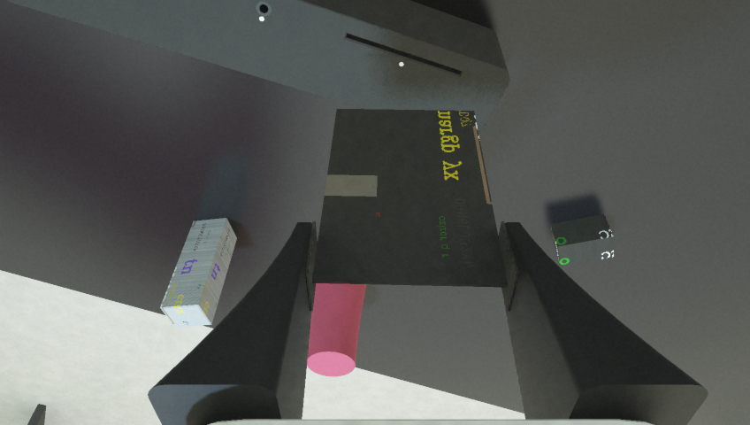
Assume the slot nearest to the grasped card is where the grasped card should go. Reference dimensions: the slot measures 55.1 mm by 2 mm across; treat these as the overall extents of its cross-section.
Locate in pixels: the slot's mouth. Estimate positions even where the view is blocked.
(404, 55)

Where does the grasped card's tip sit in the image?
(405, 110)

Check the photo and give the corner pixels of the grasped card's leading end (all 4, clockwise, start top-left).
(340, 108), (470, 110), (470, 112), (340, 110)

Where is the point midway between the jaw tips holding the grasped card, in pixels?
(407, 240)

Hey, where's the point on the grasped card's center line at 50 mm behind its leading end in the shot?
(407, 196)

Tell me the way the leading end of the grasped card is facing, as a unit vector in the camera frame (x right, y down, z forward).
[0.03, -0.70, 0.71]

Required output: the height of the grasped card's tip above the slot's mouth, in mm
42 mm

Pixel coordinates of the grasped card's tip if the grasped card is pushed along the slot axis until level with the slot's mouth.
(403, 57)

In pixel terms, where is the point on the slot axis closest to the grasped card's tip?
(406, 107)

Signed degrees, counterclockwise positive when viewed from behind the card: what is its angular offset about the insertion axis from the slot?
+18.7

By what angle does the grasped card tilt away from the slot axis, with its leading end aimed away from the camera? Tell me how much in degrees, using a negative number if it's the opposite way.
0.0

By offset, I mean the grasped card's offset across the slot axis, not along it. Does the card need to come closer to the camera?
Yes.

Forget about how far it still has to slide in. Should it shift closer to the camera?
Yes

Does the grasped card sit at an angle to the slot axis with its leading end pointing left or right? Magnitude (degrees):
0.0°
